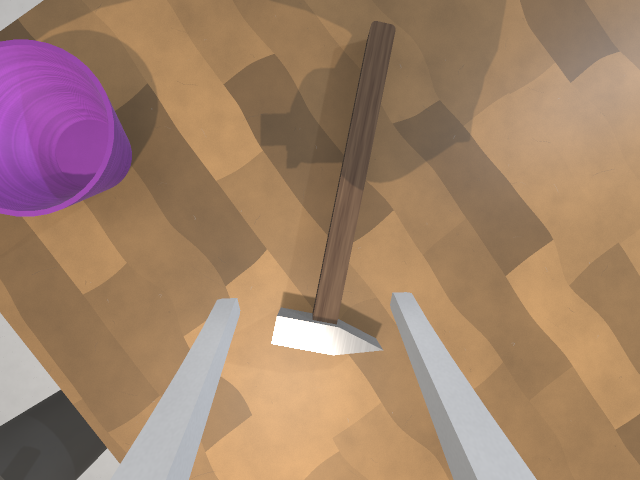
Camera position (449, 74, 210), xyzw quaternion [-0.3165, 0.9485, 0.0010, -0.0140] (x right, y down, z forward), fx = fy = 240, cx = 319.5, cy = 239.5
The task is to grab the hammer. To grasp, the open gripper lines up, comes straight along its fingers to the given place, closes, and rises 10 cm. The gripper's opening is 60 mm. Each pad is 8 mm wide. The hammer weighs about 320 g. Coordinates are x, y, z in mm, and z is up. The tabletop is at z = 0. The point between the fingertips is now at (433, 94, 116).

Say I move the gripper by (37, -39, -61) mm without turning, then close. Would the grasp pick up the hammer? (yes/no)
no
